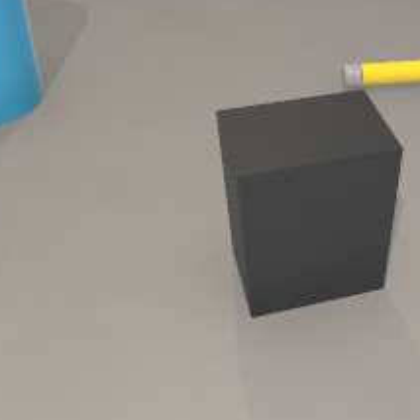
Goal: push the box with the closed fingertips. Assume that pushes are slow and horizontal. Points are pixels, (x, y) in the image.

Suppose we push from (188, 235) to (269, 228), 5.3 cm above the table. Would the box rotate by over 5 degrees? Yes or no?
Yes
